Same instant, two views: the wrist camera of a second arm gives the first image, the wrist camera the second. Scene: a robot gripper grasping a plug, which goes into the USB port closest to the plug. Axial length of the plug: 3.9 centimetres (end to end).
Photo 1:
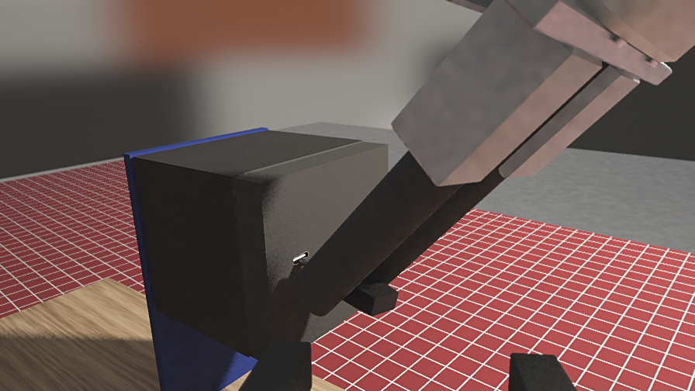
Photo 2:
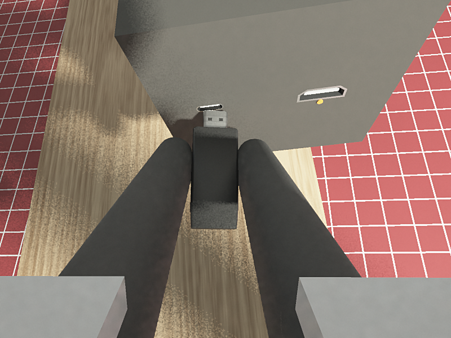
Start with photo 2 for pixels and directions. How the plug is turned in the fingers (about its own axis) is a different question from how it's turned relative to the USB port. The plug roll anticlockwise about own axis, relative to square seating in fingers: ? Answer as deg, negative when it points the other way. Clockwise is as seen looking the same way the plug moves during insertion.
-4
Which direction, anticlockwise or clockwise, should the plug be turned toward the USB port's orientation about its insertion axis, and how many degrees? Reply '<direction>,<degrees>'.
anticlockwise,13
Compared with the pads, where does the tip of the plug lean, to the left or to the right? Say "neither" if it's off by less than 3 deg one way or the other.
neither
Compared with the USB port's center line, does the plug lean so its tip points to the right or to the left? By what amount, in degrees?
right, 4 deg
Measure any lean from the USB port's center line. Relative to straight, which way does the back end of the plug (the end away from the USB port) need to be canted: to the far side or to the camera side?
Camera side
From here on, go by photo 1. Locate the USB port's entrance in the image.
[300, 258]
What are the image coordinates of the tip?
[306, 259]
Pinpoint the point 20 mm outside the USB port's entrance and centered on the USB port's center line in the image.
[341, 270]
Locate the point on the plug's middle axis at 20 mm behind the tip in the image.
[344, 280]
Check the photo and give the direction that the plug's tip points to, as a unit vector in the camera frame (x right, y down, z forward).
[-0.73, -0.31, 0.61]
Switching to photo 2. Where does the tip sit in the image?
[215, 111]
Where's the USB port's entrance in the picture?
[209, 107]
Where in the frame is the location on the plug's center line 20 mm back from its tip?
[214, 168]
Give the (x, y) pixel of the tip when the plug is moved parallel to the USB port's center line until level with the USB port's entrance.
[215, 108]
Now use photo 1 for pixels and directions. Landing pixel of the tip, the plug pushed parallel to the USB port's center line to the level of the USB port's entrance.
[304, 258]
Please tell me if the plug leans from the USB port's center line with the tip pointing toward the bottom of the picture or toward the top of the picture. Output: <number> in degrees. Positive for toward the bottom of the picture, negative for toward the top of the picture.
-10
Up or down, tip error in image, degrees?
Up 10°
